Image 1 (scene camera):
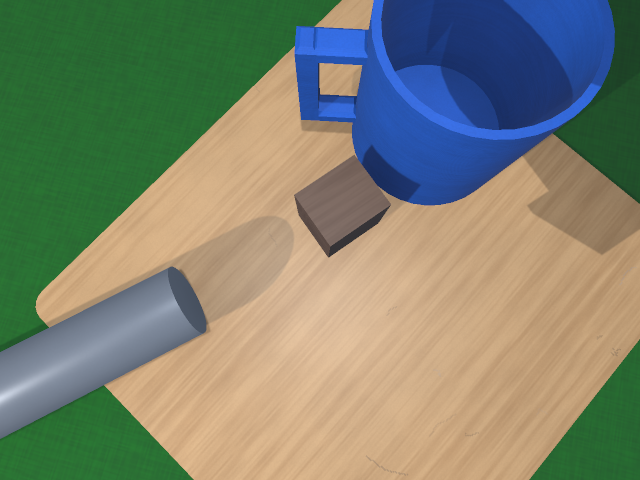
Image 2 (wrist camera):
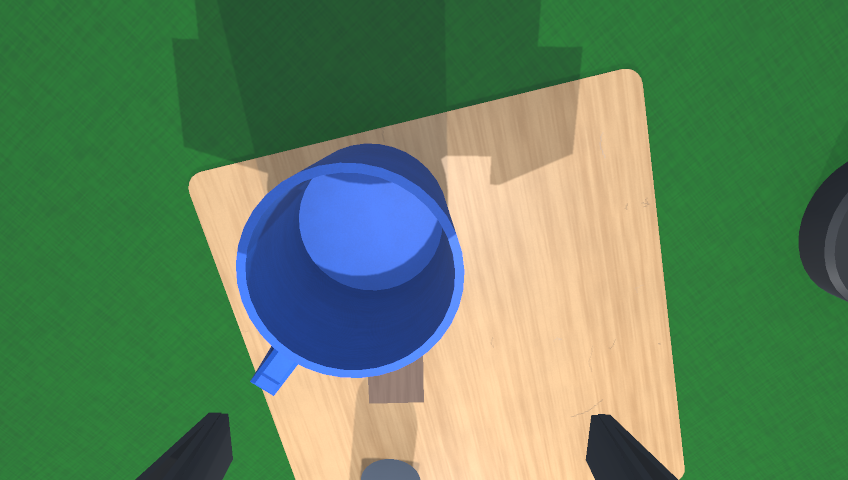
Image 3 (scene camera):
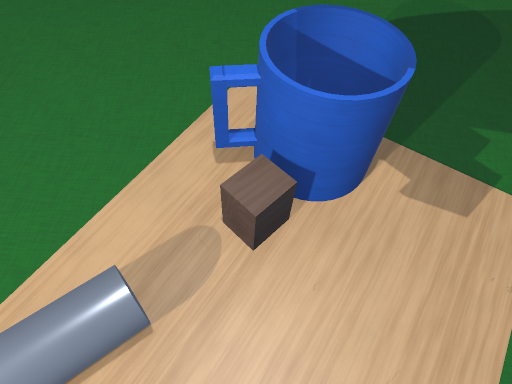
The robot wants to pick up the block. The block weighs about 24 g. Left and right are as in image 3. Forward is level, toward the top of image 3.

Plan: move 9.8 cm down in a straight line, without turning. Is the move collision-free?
Yes.
